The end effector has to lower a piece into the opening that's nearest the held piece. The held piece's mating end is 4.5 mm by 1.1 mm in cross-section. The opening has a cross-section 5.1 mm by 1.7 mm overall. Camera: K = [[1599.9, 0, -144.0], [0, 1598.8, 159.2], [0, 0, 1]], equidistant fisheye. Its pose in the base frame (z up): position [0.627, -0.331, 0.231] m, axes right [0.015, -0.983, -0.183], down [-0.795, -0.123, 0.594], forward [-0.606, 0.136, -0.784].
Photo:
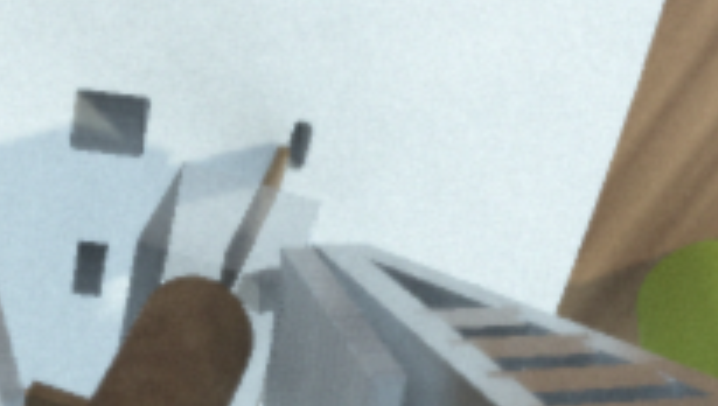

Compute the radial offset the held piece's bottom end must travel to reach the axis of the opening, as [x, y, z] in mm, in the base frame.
[1.4, -1.4, 0.0]

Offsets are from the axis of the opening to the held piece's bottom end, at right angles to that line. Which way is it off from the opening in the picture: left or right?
Left

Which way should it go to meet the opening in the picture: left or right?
Right

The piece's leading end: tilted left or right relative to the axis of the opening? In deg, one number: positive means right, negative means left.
+15

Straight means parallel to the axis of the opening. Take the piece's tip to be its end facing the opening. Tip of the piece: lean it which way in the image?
Left

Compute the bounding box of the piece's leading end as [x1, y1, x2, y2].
[269, 142, 290, 189]

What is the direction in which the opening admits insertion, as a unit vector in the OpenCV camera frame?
[0.18, -0.59, 0.78]

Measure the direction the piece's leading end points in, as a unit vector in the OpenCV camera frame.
[0.45, -0.48, 0.76]

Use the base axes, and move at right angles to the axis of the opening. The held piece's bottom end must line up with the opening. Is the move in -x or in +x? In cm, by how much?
0.1 cm +x

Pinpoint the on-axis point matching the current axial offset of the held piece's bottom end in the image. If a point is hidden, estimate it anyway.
[298, 154]

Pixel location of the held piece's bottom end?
[280, 166]

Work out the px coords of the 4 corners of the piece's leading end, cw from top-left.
[278, 142], [290, 146], [281, 189], [269, 186]

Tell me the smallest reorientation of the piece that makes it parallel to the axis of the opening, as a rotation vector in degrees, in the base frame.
[16, -4, 0]

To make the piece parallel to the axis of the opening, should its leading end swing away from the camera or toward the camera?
toward

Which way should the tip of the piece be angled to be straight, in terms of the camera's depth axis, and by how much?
Toward the camera, 8°

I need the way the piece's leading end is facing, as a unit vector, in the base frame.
[-0.07, -0.28, -0.96]

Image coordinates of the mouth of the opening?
[298, 147]

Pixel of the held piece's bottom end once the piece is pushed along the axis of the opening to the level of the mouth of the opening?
[279, 158]

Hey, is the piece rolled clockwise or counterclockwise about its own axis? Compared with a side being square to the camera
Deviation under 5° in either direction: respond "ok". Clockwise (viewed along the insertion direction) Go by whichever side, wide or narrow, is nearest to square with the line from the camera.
counterclockwise

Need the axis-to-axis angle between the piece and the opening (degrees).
17
